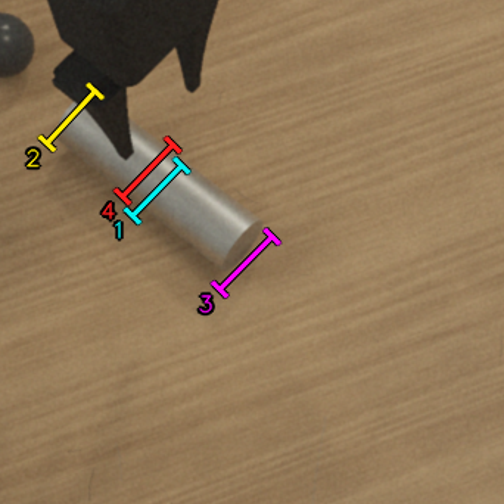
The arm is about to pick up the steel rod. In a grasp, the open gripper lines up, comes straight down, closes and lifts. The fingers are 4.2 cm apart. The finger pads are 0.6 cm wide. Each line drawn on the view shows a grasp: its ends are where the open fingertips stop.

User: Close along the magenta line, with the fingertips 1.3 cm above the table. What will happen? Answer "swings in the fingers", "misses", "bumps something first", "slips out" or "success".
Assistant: misses
